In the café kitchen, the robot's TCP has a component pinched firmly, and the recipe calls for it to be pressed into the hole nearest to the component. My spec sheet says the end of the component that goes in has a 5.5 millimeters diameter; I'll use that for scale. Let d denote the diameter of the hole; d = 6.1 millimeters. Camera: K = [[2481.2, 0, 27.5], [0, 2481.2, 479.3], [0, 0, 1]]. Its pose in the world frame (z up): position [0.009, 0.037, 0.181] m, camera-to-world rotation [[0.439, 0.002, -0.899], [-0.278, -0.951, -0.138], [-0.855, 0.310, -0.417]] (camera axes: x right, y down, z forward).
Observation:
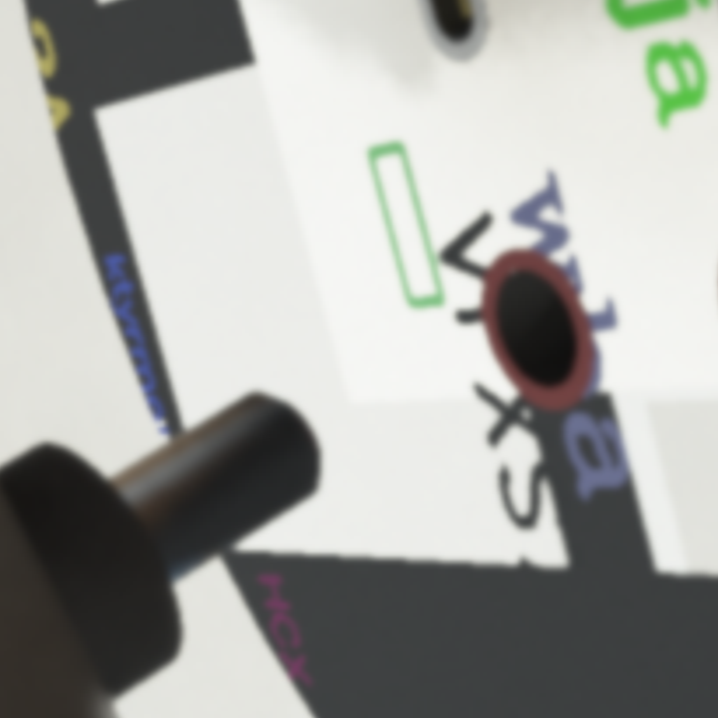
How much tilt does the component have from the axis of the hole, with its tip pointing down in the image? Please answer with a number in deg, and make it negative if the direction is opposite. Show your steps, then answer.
Tip at [293, 436]
10 mm back along its center line: [119, 544]
If it were straight, that would be at [105, 506]
The difference has a component of 40.2 px down in the image
At about 23.17 px/mm, that's 40.2 / 23.17 = 1.7 mm
Its back end leans asin(1.7 / 10) = 10° that way, so its tip points up in the image
=> -10
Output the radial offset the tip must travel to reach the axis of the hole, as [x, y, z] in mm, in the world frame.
[-3.0, 0.2, 0.0]
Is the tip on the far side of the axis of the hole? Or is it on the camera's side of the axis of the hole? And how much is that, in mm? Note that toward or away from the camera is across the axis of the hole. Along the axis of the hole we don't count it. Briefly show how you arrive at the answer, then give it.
Tip at [293, 436], hole at [536, 328]
Gap along the axis ≈ 16.7 mm
Pushed straight in, it lands at [577, 330]
Its miss has a component of 37.8 px towards the camera
Scale that way ≈ 12.83 px/mm
Offset = 37.8 / 12.83 = 2.9 mm
=> 2.9 mm to the camera's side
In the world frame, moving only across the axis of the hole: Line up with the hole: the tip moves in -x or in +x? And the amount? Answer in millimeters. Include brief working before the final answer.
Move down in the image ≈ -0.8 mm, along [0.17, -0.99, 0.00]
Move away from the camera ≈ 2.9 mm, along [-0.99, -0.17, 0.00]
x: -0.8 × 0.17 + 2.9 × -0.99 = -3.0 mm
=> 3.0 mm -x
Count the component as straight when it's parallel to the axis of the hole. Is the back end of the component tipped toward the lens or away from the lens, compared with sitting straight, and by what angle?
Away from the lens, 2°
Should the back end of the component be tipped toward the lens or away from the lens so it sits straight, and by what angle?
Toward the lens, 2°
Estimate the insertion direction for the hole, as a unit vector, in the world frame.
[0.00, 0.00, -1.00]
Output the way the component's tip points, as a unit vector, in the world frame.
[0.01, 0.18, -0.98]
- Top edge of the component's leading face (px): [272, 399]
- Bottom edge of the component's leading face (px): [314, 473]
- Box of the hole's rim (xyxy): [495, 268, 578, 387]
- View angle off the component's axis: 62 degrees
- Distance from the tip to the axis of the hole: 3.0 mm
